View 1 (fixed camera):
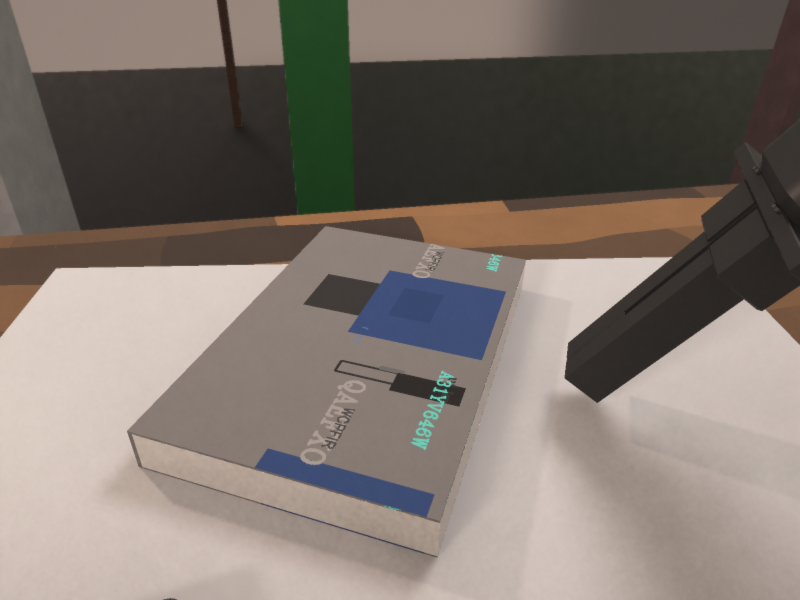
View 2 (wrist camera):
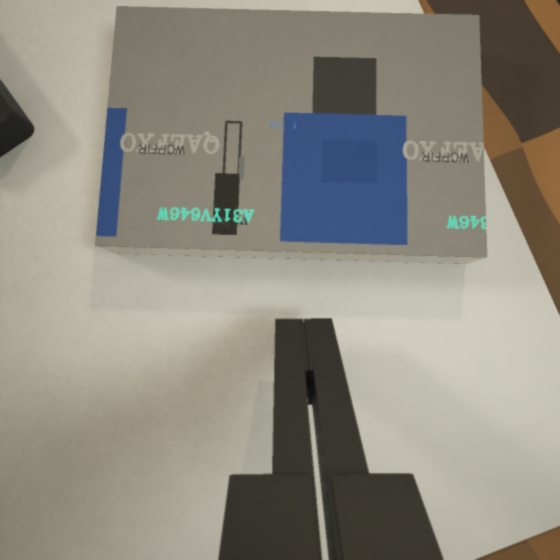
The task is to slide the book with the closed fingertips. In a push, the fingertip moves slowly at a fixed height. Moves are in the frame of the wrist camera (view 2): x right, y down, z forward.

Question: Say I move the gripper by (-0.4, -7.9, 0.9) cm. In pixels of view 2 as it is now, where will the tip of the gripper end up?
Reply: (294, 169)

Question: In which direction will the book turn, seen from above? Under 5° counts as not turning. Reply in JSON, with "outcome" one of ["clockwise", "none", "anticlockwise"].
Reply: {"outcome": "none"}
